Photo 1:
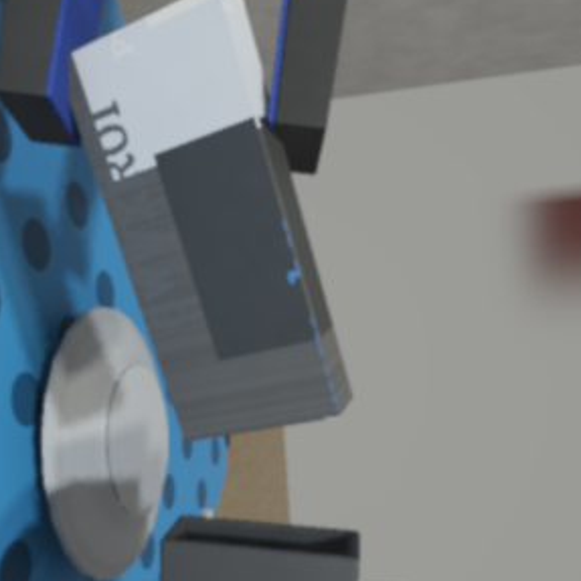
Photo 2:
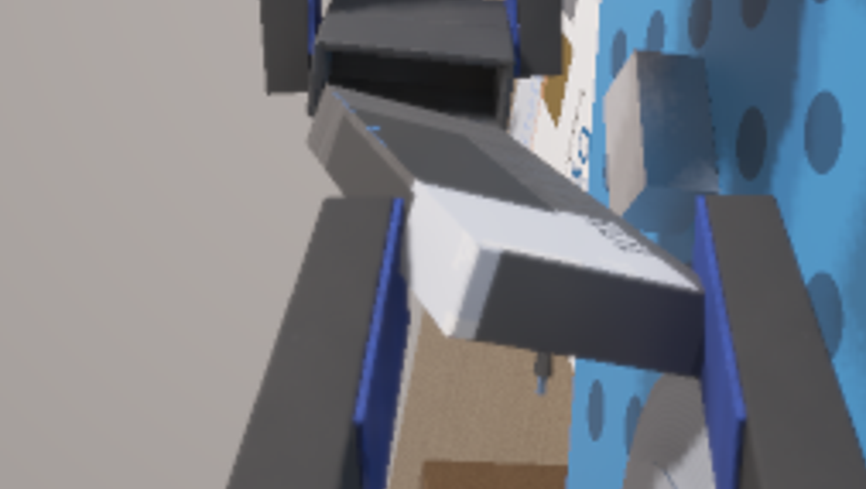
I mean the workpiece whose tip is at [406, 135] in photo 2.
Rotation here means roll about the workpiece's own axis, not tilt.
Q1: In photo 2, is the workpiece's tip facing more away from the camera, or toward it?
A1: away
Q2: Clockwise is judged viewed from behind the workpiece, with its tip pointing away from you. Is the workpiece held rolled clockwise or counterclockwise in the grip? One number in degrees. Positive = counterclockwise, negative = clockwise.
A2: -20
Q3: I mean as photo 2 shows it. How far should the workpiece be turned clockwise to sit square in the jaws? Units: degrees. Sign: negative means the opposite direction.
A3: -20
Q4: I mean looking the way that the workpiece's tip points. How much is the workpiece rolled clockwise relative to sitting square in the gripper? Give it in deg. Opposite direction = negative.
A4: 20
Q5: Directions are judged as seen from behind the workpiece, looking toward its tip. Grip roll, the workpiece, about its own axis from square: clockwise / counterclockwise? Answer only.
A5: clockwise
